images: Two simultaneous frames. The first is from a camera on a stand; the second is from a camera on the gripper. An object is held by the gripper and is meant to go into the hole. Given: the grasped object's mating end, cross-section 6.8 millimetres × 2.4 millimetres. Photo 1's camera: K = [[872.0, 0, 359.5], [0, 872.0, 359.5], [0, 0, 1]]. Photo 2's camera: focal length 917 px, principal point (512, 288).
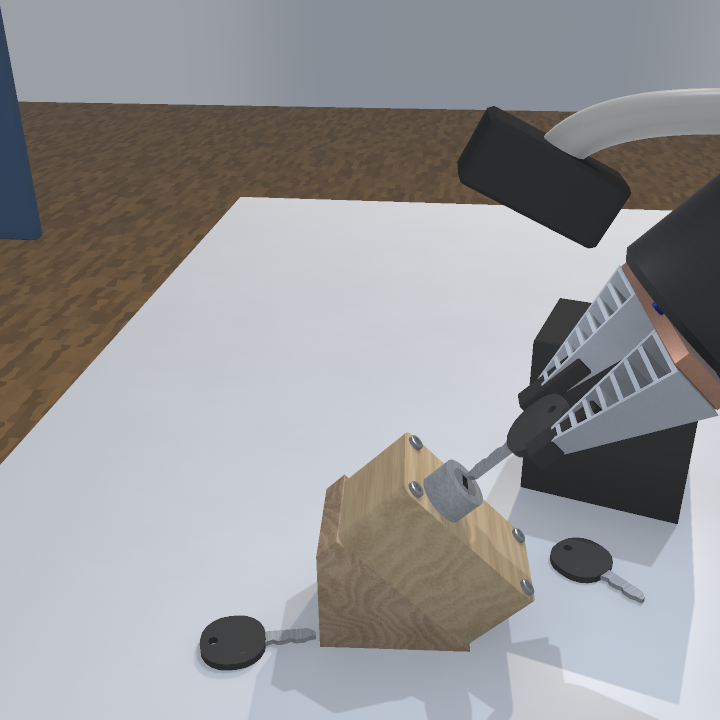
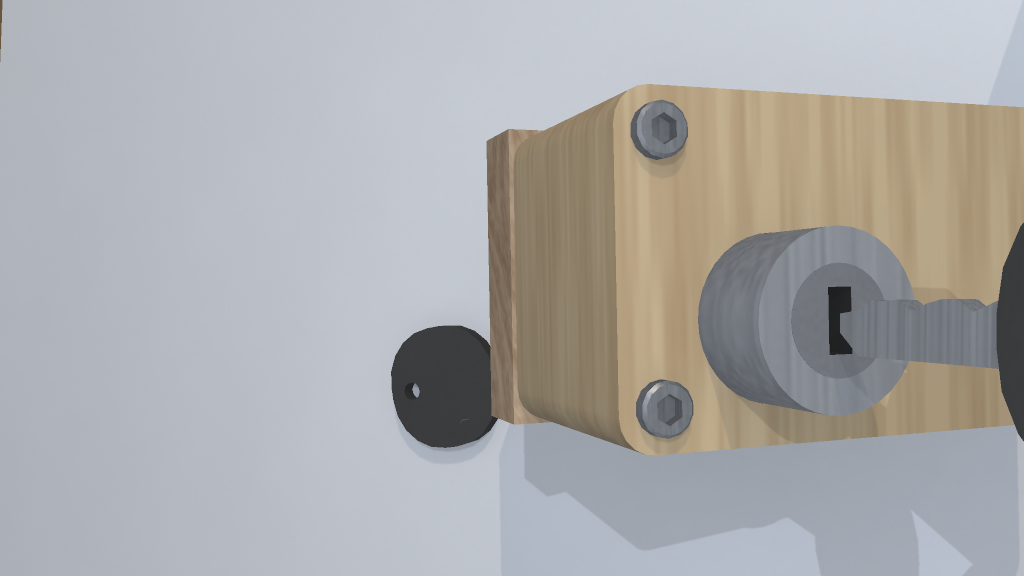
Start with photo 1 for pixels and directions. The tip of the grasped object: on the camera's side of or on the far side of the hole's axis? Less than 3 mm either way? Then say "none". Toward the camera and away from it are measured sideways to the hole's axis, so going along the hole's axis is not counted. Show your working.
Photo 1: tip at (468, 477), hole at (465, 481)
Photo 2: tip at (849, 323), hole at (840, 320)
Let g be the gap along the axis, d the offset away from photo 1's camera, and s the offset downward in photo 1
s ≈ -0.7 mm
In photo 1 it looks 2.2 mm out along the axis: 0.94 g + 0.35 d = 2.2
In photo 2 it looks 0.2 mm across the axis (down is positive): -0.9 d + 0.44 s = 0.2
Solving: g = 2.6 mm, d = -0.6 mm
Answer: none
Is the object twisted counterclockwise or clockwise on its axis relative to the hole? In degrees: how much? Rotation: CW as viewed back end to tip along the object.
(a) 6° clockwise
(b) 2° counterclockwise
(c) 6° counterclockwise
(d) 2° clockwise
d
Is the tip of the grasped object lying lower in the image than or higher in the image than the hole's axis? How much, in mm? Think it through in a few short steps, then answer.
Tip at (468, 477), hole at (465, 481)
Gap along the axis ≈ 2.6 mm
Pushed straight in, it lands at (463, 480)
Its miss has a component of 1.8 px up in the image
Scale that way ≈ 2.62 px/mm
Offset = 1.8 / 2.62 = 0.7 mm
Answer: higher, 0.7 mm
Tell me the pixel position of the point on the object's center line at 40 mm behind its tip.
(549, 416)
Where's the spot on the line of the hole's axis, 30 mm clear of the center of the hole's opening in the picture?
(525, 437)
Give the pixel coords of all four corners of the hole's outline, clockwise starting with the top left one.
(462, 473), (467, 478), (468, 489), (463, 485)
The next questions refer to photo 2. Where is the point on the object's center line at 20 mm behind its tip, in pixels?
(1004, 329)
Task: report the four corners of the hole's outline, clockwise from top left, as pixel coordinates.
(827, 286), (851, 286), (852, 353), (829, 355)
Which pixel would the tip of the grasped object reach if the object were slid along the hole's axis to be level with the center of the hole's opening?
(833, 322)
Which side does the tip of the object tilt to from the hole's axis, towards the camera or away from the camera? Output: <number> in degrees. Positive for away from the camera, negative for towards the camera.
0
